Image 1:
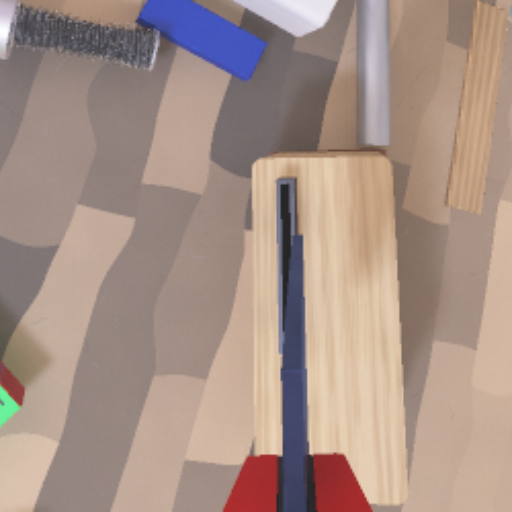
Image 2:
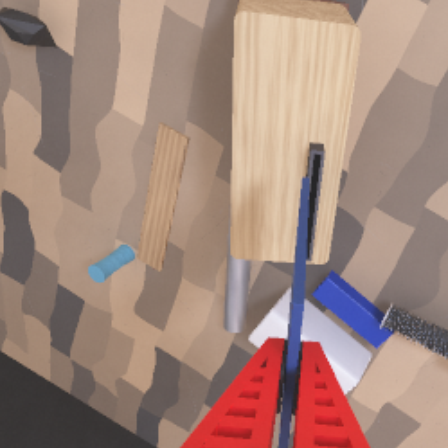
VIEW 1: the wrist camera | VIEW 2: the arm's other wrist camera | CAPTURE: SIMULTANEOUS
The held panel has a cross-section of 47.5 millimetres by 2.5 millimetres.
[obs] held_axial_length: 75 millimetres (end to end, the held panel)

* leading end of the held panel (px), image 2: x=299, y=243
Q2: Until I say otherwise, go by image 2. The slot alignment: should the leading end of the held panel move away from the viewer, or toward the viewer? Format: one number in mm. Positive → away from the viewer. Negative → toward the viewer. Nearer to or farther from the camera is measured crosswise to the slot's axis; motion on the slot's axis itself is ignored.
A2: 9.3
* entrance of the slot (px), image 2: x=311, y=209
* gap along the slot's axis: 42.8 mm
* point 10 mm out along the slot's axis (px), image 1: x=282, y=272
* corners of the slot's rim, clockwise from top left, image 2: x=314, y=153, x=321, y=154, x=308, y=259, x=302, y=258
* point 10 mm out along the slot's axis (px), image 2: x=312, y=221
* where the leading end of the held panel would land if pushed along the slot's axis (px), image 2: x=294, y=190
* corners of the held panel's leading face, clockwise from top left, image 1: x=292, y=234, x=302, y=234, x=309, y=450, x=297, y=450
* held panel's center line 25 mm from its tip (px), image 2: x=296, y=279
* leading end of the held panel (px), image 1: x=300, y=340
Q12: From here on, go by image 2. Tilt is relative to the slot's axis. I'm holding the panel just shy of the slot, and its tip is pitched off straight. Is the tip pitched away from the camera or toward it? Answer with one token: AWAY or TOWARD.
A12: AWAY
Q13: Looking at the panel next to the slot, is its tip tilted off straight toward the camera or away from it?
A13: Its tip is tilted off away from the camera.
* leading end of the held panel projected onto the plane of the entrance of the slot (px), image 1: x=312, y=292
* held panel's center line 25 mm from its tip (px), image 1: x=299, y=389
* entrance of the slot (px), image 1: x=286, y=264
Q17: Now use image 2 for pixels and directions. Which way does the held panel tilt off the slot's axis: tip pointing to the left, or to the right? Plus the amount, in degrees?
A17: right, 4°
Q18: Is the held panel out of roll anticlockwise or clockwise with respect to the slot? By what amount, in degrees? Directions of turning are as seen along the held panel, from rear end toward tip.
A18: 0°
